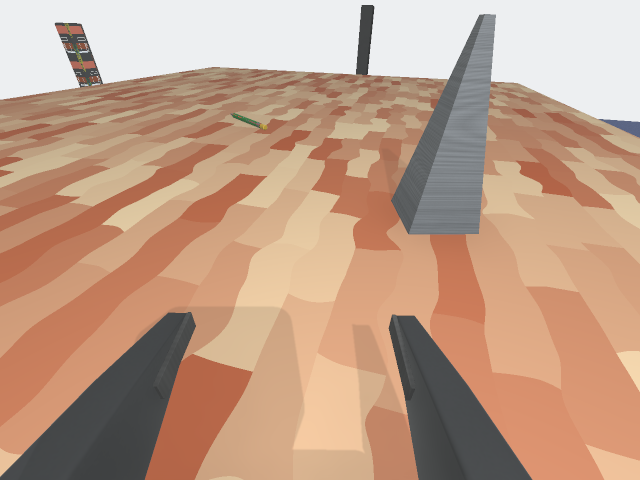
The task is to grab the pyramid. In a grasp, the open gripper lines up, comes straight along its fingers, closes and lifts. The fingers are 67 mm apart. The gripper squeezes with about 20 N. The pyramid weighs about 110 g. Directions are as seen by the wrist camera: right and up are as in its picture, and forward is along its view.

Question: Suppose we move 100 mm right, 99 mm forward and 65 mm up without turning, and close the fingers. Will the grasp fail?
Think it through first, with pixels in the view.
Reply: Open fingertips: (403, 184) and (501, 186)
Their height above the table: 33 mm
Way in: clear.
The fingers overlap it by 6 mm from their tips.
Width at the pads: 40 mm
Once gripped, the pads press on it about 10° from head-on.
Weight: about 110 g
Center of mass: (443, 173)
The pads can hold that.
Answer: No
